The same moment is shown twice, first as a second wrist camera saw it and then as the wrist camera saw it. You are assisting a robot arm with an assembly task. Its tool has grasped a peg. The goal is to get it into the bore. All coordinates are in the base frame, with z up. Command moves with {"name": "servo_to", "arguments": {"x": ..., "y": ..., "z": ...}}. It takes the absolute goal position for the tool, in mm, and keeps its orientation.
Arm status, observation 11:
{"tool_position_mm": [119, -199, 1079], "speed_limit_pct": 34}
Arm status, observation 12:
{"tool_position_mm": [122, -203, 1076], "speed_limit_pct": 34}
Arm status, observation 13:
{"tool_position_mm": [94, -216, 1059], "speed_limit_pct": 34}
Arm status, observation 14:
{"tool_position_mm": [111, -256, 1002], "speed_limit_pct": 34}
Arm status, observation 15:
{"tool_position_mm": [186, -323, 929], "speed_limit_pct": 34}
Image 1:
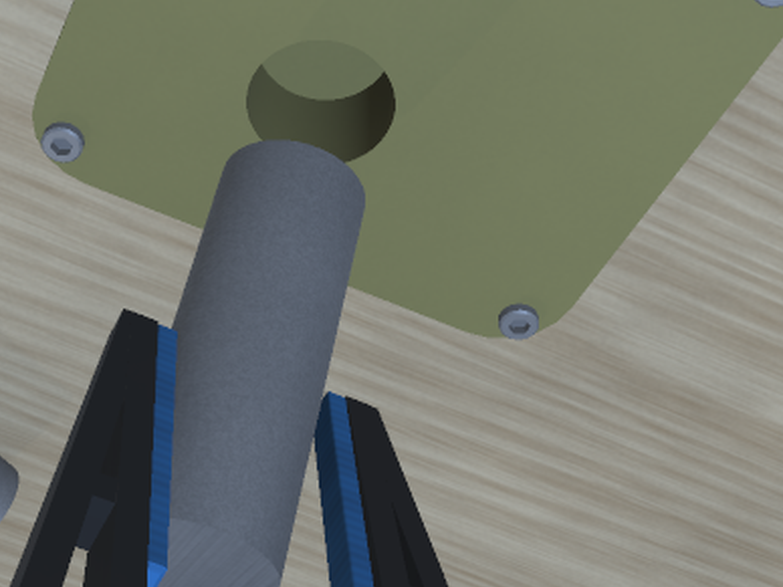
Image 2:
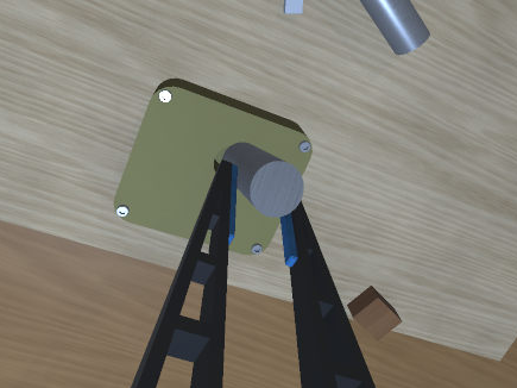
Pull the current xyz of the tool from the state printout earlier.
[186, -323, 929]

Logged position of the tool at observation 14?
[111, -256, 1002]
